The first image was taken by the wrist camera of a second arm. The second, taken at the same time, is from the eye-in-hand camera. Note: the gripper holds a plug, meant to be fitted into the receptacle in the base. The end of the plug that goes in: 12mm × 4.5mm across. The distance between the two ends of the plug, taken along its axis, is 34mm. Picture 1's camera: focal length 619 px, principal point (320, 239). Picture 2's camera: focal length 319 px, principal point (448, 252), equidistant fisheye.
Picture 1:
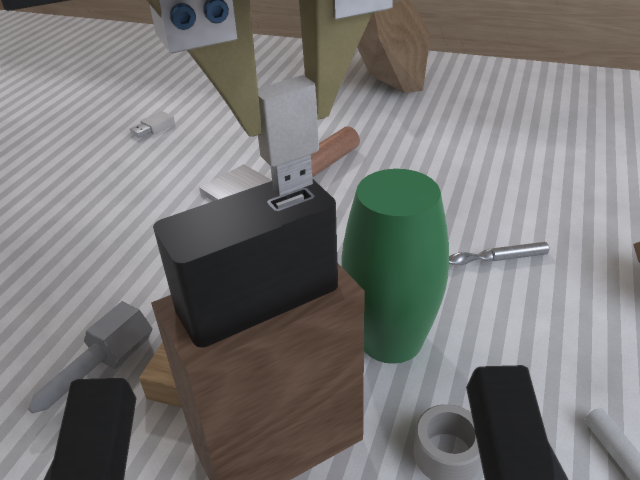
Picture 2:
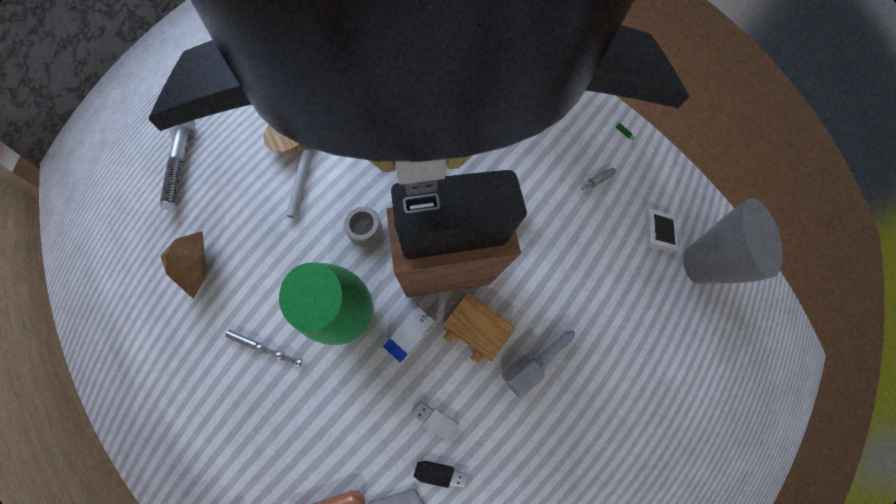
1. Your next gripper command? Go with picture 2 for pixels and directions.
Move the plug 3 mm towards the camera. Then push it straight in.

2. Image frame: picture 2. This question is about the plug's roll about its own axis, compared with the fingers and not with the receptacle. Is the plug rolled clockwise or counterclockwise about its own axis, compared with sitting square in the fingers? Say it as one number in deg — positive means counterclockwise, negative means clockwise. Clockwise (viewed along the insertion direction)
6
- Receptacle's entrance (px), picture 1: (291, 199)
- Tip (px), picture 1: (293, 187)
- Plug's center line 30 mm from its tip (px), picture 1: (285, 99)
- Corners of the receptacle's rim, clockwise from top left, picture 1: (269, 201), (304, 189), (312, 196), (277, 209)
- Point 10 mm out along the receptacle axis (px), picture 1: (288, 173)
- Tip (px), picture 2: (421, 188)
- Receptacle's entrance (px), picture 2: (421, 203)
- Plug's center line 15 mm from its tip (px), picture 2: (420, 168)
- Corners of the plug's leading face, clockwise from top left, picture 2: (405, 185), (435, 181), (437, 191), (406, 195)
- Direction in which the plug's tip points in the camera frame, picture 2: [-0.07, 0.28, 0.96]
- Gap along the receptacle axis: 7 mm
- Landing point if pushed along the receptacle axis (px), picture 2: (421, 195)
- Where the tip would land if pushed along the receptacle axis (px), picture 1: (294, 204)
